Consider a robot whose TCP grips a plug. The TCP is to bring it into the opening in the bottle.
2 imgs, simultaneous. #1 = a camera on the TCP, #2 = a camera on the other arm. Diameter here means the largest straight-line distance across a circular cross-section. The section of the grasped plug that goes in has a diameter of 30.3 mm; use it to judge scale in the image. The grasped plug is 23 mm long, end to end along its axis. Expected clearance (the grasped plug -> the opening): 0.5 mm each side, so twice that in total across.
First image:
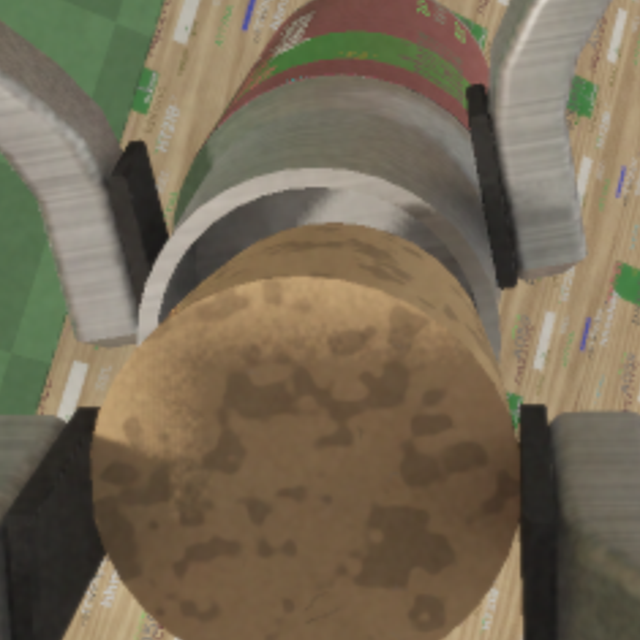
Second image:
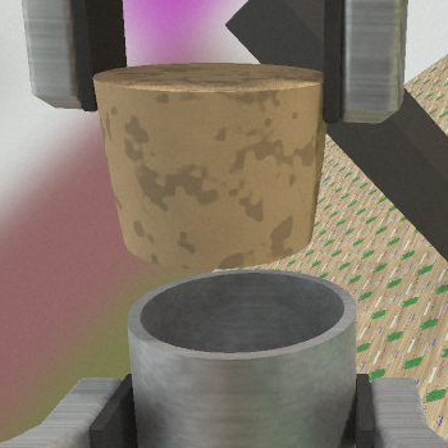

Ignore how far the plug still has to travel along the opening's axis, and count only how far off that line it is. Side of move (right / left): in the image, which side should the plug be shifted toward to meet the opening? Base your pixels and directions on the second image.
Right

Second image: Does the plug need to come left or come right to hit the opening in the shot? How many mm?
Right, 3.1 mm

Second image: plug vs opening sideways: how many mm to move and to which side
3.1 mm, right

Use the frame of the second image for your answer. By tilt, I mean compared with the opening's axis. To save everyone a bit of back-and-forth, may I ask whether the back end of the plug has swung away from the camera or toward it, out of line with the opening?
Toward

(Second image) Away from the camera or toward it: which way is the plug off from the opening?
toward
